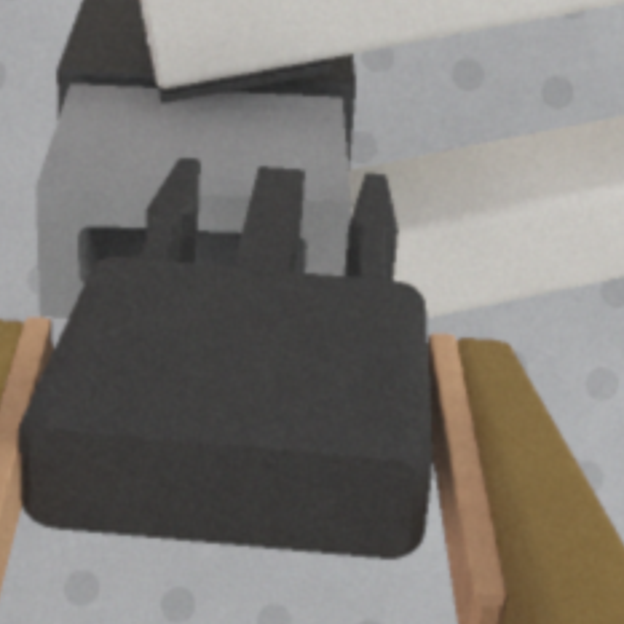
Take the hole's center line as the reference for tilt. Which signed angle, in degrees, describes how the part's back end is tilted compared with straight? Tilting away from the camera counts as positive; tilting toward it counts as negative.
-4.9°
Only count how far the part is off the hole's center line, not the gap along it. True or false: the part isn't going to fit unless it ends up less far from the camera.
False
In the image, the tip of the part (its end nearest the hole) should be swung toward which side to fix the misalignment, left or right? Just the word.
left
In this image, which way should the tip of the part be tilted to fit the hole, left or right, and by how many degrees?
Left, 5.0 degrees
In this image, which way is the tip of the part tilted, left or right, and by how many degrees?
Right, 5.0 degrees
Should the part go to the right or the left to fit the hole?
It should go to the left.
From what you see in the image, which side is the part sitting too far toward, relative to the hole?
The right
